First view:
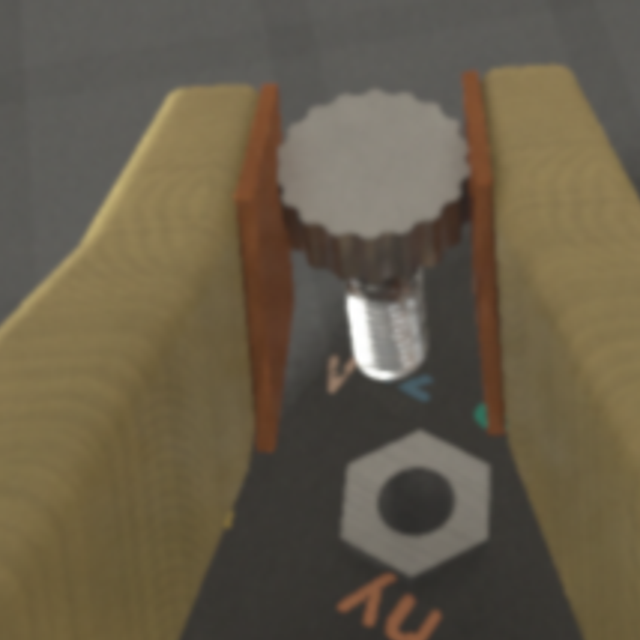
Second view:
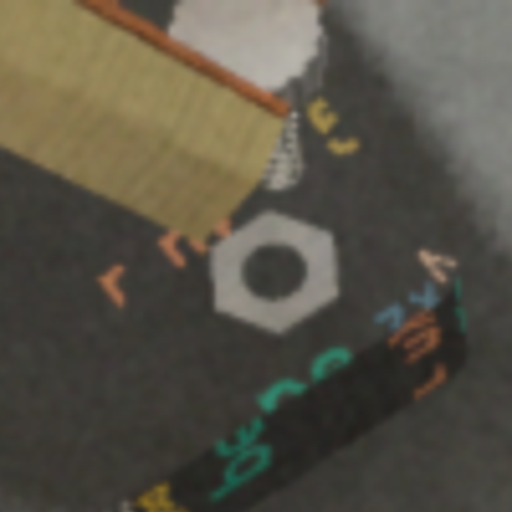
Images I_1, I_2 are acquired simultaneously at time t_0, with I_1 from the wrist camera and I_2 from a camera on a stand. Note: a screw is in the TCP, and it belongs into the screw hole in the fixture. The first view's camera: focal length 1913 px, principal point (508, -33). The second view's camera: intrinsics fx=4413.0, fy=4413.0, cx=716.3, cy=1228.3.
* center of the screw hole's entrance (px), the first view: (416, 501)
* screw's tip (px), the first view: (390, 349)
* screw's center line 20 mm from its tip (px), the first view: (374, 185)
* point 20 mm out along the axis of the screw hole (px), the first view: (404, 362)
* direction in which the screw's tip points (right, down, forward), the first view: [0.02, 0.74, 0.67]
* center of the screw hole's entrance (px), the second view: (274, 271)
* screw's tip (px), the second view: (275, 165)
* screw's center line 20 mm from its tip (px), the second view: (248, 47)
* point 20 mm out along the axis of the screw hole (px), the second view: (249, 162)
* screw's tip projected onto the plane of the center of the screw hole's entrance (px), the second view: (297, 268)
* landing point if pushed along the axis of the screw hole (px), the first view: (403, 480)

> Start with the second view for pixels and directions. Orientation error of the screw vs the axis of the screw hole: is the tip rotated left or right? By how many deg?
0 degrees
